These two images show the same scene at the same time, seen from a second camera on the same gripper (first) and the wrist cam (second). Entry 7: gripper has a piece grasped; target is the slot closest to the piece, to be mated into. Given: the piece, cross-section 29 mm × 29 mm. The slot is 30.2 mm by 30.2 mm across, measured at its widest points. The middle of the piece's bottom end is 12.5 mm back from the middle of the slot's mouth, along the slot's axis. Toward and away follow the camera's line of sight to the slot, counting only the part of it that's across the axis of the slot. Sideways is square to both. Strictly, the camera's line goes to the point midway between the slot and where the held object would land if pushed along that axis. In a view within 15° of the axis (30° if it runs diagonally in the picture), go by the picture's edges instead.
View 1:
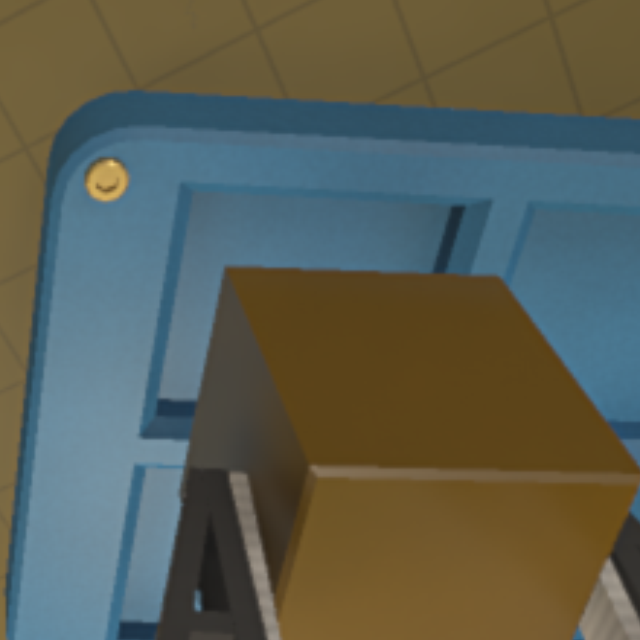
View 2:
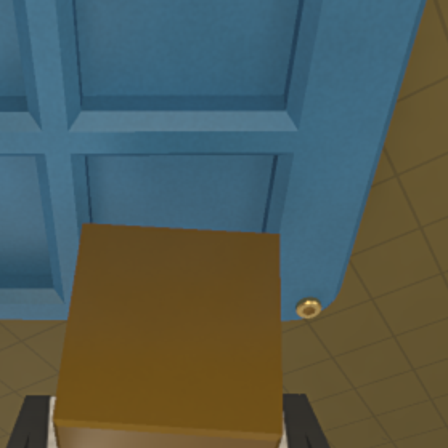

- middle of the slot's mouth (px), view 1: (305, 325)
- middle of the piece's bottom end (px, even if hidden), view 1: (330, 386)
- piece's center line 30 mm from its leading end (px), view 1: (415, 564)
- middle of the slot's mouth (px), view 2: (178, 236)
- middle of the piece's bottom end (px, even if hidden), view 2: (176, 291)
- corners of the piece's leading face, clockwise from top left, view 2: (87, 223), (274, 233), (250, 348), (95, 338)
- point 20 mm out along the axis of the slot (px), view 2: (179, 326)
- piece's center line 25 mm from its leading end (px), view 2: (167, 420)
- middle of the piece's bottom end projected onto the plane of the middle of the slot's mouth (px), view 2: (175, 237)
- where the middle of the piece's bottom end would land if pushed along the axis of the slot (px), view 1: (308, 325)

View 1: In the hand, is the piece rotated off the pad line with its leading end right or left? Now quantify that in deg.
left, 5°

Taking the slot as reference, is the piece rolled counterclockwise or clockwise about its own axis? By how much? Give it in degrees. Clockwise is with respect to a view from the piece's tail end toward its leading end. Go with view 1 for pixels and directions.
clockwise, 1°

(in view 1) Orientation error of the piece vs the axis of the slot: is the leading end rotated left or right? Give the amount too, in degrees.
left, 4°

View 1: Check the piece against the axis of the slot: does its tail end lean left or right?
right
